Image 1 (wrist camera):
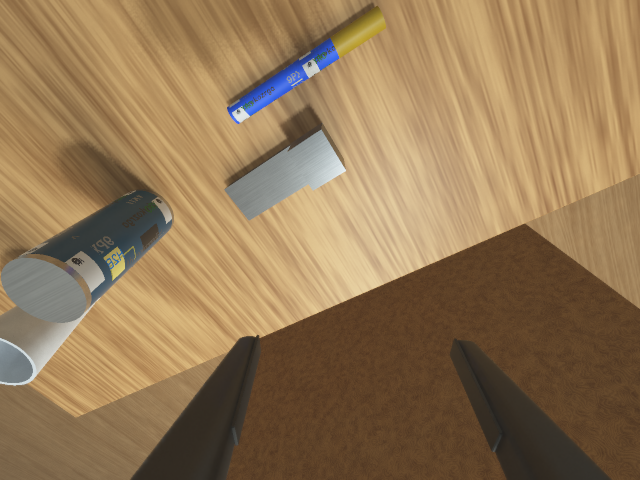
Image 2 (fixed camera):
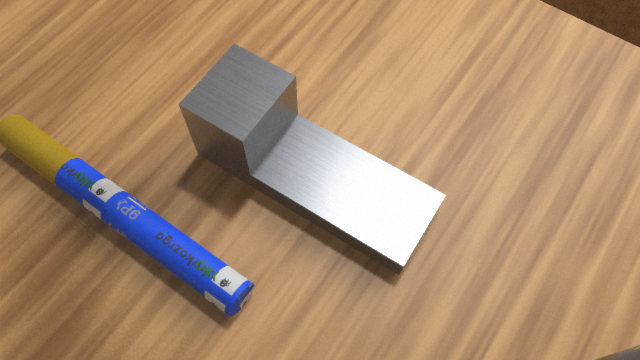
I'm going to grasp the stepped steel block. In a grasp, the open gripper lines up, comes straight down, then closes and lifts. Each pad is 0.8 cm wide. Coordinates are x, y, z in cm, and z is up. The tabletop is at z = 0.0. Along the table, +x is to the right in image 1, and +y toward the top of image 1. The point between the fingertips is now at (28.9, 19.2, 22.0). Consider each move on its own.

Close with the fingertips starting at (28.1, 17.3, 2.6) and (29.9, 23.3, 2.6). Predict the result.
It slips out as the fingers close.

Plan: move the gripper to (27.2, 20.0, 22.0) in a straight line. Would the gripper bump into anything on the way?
No
